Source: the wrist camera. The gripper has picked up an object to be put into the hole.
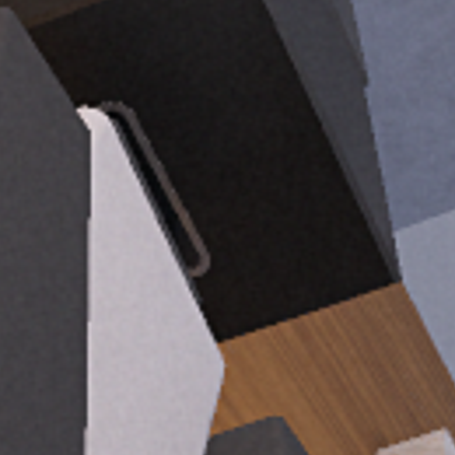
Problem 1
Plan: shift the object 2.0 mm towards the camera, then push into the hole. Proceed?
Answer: No. That move goes the wrong way. Tilt the object's tail end 8 degrees right and 15 degrees away from the camera, pivoting on its leading end. Move the object 2.0 mm away from the camera. Then slide it straight in.
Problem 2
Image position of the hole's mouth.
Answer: (136, 198)
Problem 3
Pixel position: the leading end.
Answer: (134, 220)
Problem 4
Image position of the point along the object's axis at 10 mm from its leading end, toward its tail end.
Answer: (108, 273)
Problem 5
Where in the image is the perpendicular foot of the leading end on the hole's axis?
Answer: (133, 242)
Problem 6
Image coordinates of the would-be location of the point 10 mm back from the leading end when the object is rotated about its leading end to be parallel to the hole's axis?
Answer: (128, 308)
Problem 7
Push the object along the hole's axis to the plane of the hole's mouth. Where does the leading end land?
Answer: (137, 177)
